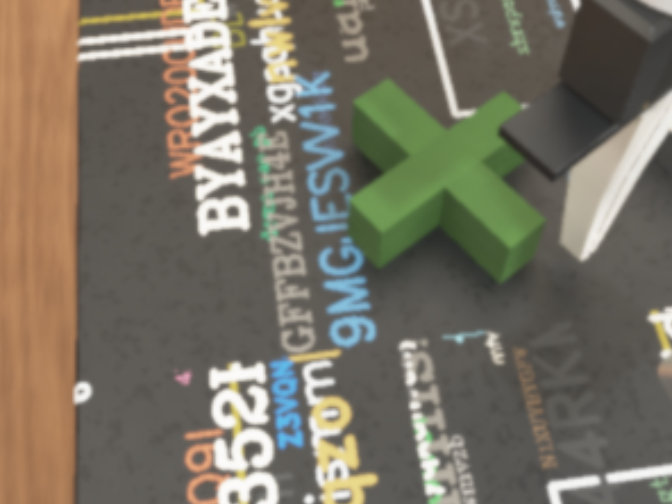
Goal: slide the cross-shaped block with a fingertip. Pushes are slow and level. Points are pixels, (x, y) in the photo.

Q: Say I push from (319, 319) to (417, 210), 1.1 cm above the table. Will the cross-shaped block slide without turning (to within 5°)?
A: Yes.
